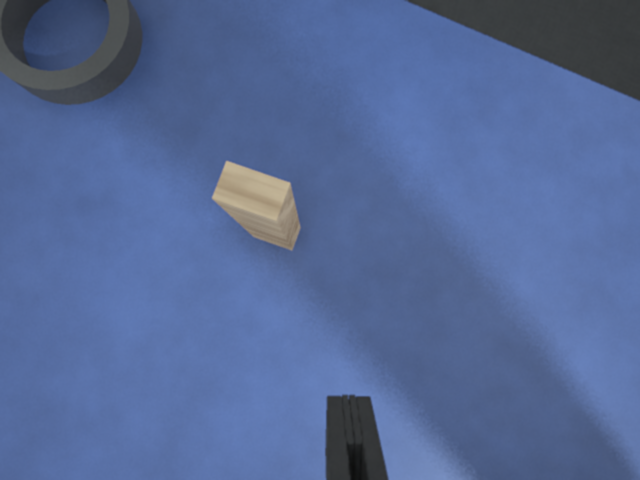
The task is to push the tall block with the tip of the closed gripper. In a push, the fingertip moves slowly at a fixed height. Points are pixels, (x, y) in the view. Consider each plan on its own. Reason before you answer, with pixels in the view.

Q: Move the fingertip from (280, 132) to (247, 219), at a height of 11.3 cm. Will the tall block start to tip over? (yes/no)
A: Center of mass: (267, 216)
The push is 11.3 cm up, and the edge of the base is 0.9 cm past the center of mass.
Tipping takes table friction over about 0.1, and most tables have more.
Answer: yes

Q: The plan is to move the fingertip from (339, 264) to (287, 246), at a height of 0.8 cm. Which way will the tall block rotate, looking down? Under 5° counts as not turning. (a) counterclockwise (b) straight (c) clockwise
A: Center of mass: (267, 216)
Looking along the push, its line passes 0.8 cm left of the center of mass.
Pushing on the left turns it clockwise.
Answer: c
